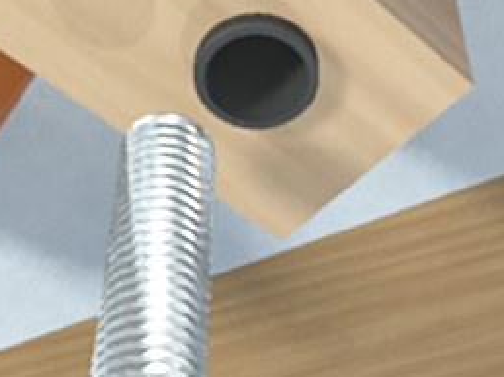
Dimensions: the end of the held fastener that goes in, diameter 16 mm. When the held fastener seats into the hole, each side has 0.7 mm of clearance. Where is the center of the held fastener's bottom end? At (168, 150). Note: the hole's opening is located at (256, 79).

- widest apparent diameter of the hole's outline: 105 px
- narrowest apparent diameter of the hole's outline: 88 px
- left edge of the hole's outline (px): (204, 76)

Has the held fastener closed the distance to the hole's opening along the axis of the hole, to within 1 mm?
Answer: no
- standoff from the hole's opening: 9 mm
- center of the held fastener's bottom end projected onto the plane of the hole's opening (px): (171, 115)
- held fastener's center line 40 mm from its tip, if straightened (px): (153, 326)

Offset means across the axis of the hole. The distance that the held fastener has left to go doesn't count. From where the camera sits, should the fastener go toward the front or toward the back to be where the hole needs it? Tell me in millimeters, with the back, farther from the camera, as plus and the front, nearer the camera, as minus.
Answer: -8 mm
